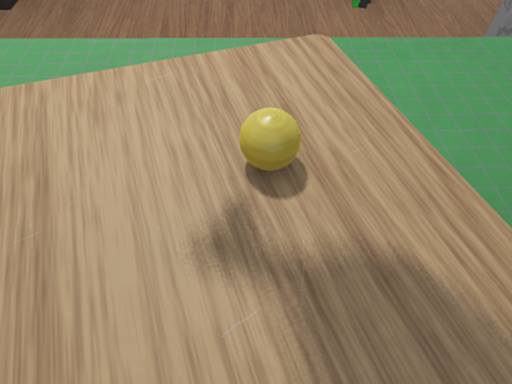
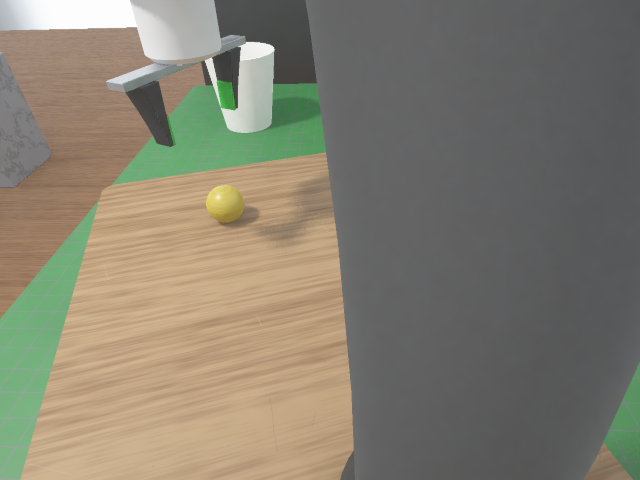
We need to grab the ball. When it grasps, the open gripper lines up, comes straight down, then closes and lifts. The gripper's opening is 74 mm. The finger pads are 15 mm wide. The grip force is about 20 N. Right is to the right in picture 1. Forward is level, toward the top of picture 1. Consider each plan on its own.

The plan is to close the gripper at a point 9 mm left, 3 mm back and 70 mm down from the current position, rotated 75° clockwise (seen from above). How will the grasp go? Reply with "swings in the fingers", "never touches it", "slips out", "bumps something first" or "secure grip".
slips out

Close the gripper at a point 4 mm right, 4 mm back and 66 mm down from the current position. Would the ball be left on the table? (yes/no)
yes

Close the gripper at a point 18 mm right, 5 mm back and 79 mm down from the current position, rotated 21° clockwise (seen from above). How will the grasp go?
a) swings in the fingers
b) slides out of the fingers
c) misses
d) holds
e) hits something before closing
d

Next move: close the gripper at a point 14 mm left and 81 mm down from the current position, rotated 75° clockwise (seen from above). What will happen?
It slips out as the fingers close.

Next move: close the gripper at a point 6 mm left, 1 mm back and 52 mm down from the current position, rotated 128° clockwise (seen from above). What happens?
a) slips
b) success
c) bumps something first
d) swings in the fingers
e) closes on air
e

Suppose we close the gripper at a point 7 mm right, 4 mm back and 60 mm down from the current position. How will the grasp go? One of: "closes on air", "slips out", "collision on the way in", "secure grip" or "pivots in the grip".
closes on air
